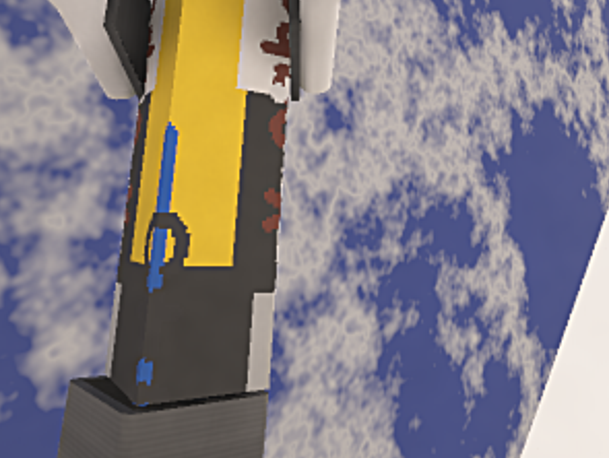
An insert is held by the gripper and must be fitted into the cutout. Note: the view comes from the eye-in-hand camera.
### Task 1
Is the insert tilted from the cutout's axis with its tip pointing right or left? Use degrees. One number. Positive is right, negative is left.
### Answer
+1

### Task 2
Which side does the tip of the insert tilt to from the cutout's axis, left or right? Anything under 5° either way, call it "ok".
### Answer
ok

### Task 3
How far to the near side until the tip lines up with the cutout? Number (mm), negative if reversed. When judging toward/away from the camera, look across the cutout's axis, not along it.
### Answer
-2.4

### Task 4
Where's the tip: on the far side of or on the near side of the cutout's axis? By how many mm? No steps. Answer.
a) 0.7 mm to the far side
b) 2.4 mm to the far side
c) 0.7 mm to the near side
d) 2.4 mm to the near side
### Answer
d

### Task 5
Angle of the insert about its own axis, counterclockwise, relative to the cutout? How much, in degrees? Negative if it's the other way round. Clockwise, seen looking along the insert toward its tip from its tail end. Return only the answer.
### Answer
-8

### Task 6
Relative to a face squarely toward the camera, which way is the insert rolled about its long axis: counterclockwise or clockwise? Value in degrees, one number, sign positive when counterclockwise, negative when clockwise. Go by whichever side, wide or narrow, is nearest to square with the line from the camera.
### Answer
+20

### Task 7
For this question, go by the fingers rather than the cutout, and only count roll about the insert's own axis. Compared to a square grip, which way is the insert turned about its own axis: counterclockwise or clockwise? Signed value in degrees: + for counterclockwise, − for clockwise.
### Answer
+28

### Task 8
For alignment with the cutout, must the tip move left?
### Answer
yes

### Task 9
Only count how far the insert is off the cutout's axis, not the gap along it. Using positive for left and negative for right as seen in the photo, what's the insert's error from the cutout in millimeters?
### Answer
-1.5 mm

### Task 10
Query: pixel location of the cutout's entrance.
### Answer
[168, 386]

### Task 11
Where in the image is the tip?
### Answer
[184, 380]

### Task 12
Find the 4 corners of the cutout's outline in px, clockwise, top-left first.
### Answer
[82, 380], [195, 368], [256, 392], [133, 410]

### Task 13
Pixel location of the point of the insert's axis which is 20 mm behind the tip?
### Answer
[203, 184]

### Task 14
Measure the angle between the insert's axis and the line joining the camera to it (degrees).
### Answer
77

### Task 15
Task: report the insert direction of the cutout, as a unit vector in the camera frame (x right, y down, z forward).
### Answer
[-0.05, 0.96, -0.26]

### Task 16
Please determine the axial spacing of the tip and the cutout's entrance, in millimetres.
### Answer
1.1

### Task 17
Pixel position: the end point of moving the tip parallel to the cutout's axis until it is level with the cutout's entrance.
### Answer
[182, 391]
